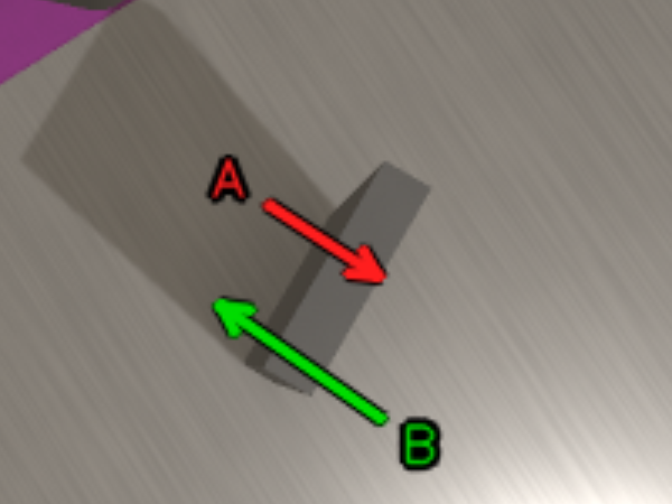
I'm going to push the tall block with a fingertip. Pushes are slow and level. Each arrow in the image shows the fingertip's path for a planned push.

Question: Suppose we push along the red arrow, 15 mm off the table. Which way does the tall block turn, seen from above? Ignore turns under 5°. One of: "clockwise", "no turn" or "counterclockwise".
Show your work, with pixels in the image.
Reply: The push goes from [269, 205] to [378, 276].
In the image, it goes mostly right.
The center of mass is at [321, 290]. Projected to the push's height, it's at [306, 298].
The push's line passes above the center of mass.
Pushing right, above the center of mass, turns it clockwise.
Answer: clockwise
